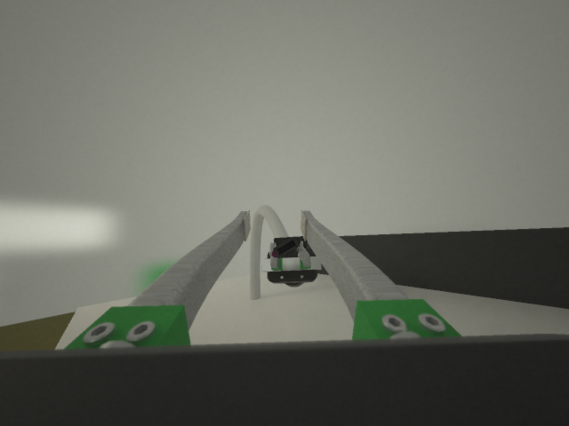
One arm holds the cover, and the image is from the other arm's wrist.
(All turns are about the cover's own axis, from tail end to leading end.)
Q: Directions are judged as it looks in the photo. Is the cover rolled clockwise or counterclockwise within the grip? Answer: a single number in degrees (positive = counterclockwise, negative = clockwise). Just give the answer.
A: 27
